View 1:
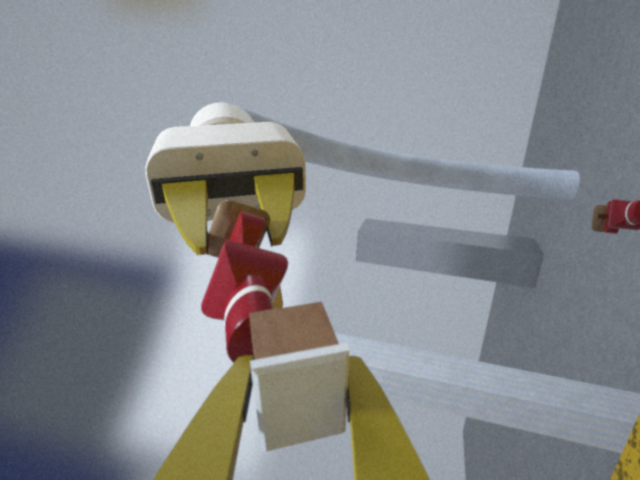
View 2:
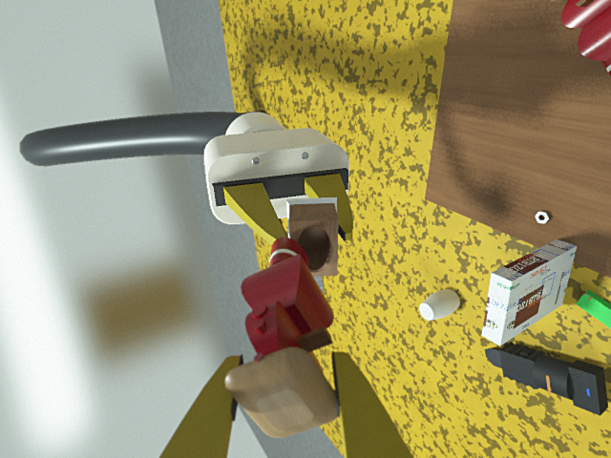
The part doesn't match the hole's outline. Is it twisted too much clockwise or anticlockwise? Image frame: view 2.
anticlockwise

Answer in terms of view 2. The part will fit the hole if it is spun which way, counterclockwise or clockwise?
clockwise

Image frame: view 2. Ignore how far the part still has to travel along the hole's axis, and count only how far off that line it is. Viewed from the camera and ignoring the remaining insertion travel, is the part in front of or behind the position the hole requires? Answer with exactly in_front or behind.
behind

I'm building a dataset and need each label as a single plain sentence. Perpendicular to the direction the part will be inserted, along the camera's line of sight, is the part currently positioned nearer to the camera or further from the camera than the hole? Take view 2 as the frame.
It is positioned further from the camera.

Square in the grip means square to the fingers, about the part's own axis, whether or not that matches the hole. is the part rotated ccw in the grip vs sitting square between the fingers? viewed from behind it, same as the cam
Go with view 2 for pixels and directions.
yes

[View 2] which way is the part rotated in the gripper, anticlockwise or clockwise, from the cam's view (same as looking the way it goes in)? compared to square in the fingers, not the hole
anticlockwise

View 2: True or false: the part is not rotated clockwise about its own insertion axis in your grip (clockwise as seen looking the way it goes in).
True

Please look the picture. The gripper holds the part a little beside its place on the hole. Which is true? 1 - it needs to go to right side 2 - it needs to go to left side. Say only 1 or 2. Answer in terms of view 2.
1
